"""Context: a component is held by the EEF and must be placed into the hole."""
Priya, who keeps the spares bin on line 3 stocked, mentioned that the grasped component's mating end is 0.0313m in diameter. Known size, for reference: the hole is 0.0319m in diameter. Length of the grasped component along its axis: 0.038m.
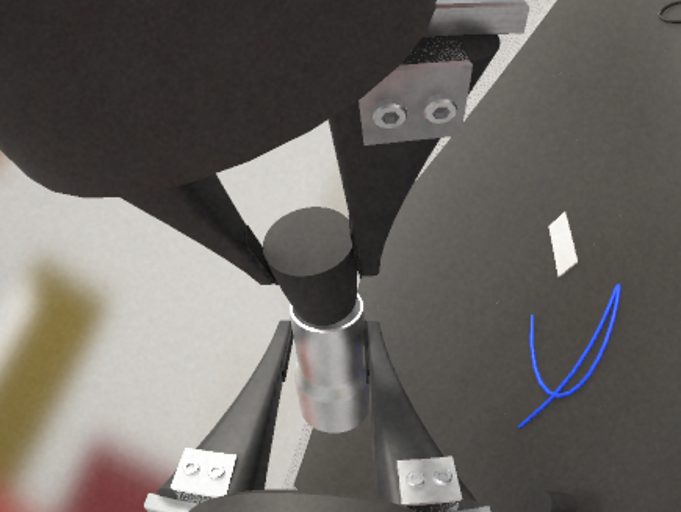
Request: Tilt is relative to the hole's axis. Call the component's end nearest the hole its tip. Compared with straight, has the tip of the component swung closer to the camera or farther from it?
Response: farther
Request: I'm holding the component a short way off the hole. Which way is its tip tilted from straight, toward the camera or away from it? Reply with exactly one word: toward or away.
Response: away
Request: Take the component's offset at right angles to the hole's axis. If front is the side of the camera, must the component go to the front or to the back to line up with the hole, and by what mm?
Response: To the back, 10.7 mm.
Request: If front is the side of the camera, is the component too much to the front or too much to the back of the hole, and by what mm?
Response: Too much to the front, 10.7 mm.
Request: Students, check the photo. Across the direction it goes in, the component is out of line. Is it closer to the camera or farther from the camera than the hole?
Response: Closer
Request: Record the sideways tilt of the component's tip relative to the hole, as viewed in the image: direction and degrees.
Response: Right, 7°
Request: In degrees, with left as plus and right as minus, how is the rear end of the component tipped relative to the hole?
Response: +7°
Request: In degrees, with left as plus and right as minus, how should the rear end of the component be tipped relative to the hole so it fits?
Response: -7°
